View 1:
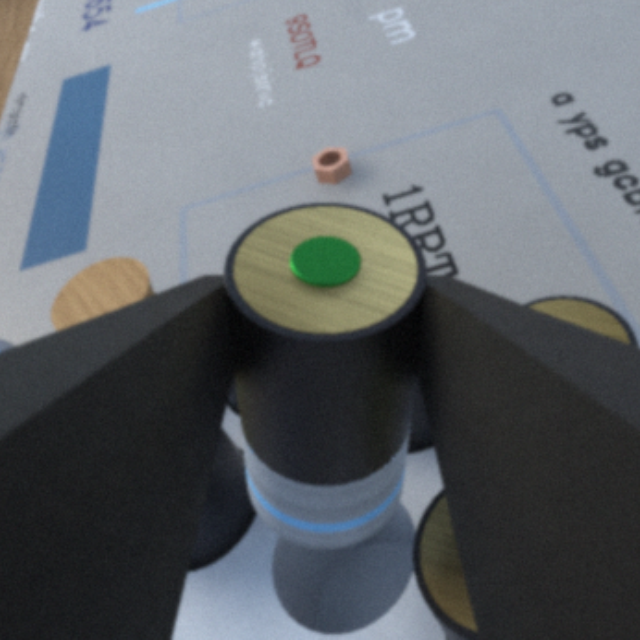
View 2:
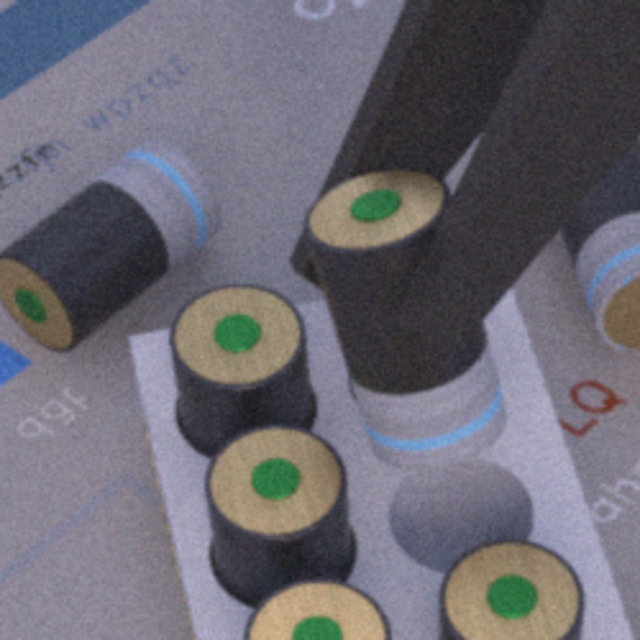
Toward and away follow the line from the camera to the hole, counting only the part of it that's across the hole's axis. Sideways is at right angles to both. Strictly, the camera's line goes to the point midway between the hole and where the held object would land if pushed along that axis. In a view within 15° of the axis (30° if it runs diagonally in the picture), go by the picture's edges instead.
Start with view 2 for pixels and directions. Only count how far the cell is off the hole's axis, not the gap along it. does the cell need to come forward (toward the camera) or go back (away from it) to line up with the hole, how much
forward, 4 mm

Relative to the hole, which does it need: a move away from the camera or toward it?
toward

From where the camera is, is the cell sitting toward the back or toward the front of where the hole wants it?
back

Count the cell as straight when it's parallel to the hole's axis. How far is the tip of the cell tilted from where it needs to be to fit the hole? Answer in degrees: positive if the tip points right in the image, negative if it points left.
+13°

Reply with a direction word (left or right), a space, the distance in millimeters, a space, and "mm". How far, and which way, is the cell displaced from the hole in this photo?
left 6 mm

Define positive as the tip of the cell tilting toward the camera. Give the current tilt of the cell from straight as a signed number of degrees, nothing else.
16

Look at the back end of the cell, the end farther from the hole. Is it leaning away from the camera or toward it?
Away
